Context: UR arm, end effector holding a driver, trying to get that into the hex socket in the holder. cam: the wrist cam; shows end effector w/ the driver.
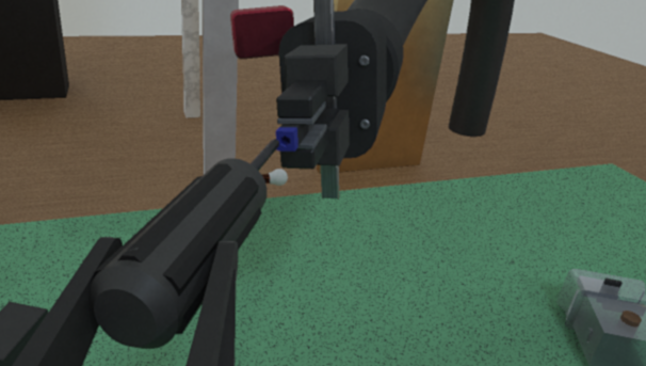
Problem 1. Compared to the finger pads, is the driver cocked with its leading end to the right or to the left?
right
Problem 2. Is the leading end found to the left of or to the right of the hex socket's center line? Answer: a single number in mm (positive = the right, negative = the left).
0
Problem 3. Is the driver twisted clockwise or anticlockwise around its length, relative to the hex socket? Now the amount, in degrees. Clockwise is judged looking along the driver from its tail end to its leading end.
Hard to tell from this view: somewhere between 20° clockwise and 9° anticlockwise. A closer look or another angle would help.
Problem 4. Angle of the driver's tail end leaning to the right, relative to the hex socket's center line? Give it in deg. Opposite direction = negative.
0
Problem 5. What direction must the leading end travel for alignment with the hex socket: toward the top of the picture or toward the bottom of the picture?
down
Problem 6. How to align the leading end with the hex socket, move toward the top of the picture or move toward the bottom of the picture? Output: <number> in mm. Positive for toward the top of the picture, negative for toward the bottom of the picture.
-4
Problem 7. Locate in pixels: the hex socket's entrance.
(285, 141)
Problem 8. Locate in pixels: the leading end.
(275, 143)
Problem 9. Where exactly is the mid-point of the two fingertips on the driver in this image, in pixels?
(172, 248)
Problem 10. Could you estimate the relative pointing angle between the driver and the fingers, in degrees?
15
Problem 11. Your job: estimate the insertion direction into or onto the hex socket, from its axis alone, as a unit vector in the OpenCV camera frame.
[0.27, -0.34, 0.90]
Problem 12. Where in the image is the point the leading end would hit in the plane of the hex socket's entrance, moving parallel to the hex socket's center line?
(284, 132)
